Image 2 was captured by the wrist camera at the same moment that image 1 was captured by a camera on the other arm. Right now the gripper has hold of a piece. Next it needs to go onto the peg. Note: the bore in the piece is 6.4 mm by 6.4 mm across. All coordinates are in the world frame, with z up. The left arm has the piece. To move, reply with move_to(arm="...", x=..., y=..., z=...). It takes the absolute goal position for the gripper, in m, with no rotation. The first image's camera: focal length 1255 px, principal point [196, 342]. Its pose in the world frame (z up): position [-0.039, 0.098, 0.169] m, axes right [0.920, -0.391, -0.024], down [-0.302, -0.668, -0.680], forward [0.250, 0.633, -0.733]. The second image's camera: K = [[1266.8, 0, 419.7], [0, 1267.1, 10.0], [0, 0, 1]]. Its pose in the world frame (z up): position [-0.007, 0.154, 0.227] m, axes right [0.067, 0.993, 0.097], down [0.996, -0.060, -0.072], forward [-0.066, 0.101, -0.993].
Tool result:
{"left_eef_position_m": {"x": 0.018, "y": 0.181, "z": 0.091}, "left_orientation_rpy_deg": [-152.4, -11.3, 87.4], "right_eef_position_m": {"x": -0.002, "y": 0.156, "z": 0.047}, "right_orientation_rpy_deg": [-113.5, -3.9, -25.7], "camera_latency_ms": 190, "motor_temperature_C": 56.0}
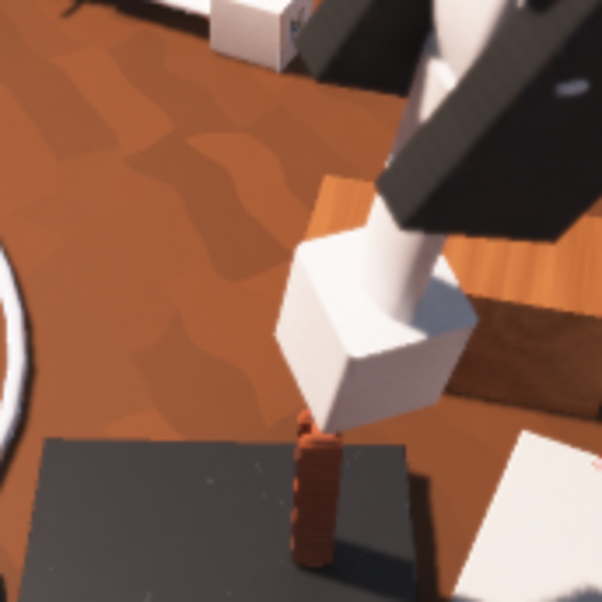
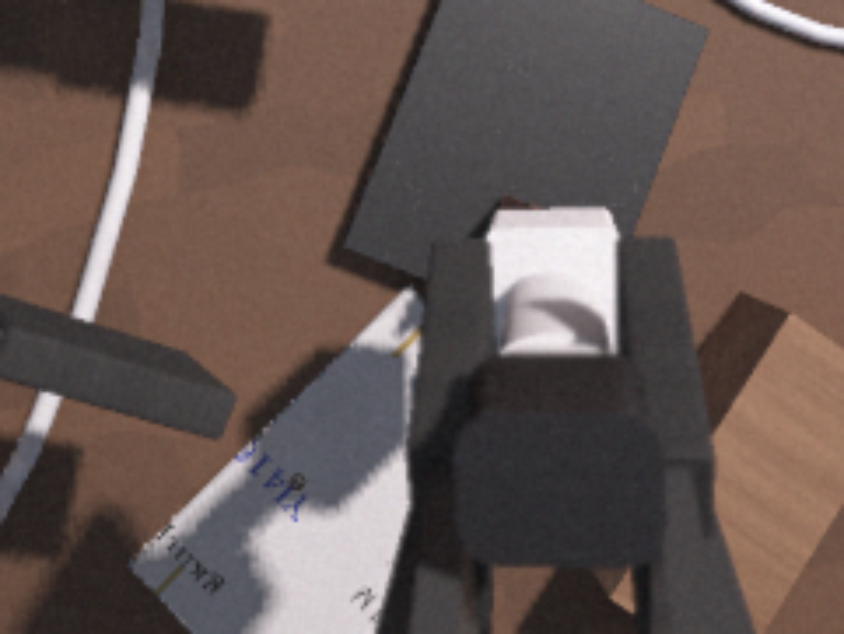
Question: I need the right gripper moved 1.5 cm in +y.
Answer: move_to(arm="right", x=-0.002, y=0.171, z=0.047)
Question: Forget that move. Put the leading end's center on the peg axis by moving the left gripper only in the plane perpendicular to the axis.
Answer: move_to(arm="left", x=0.015, y=0.183, z=0.091)
